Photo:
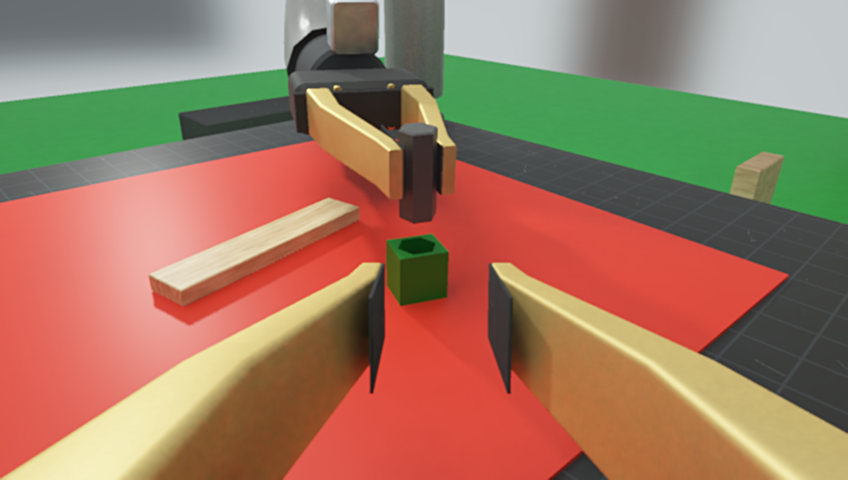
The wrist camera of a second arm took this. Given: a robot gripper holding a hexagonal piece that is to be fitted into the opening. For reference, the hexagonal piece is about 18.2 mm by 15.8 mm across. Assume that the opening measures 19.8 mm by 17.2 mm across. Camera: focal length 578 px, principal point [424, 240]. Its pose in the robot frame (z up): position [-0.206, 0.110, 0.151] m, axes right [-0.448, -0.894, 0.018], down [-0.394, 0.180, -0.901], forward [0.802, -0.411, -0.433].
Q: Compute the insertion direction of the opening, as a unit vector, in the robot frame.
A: [0.00, 0.00, -1.00]
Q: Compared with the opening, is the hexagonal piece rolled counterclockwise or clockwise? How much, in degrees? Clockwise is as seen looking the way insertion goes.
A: Clockwise, 4°
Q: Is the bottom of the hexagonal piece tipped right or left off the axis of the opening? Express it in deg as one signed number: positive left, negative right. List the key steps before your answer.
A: Bottom at [417, 216]
30 mm back along its center line: [418, 156]
If it were straight, that would be at [418, 155]
The difference has a component of 0.6 px left
At about 2.22 px/mm, that's 0.6 / 2.22 = 0.3 mm
Its tail end leans asin(0.3 / 30) = 1° that way, so its bottom points right
=> -1
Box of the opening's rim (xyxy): [398, 237, 435, 254]
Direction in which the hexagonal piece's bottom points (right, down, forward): [-0.01, 0.88, 0.48]
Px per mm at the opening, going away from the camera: 0.9
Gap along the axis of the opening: 16.2 mm
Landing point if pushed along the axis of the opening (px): [417, 247]
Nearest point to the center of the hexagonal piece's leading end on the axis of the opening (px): [417, 215]
